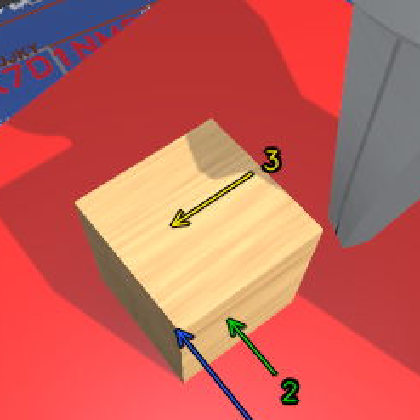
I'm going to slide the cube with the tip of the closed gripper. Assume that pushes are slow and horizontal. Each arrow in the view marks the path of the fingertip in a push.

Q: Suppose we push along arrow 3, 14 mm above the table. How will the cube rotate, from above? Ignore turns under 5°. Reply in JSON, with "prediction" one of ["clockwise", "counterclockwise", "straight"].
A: {"prediction": "counterclockwise"}

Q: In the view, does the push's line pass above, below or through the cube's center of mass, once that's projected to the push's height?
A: Above it

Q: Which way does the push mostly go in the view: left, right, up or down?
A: left

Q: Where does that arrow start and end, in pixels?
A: From [251, 173] to [173, 225]
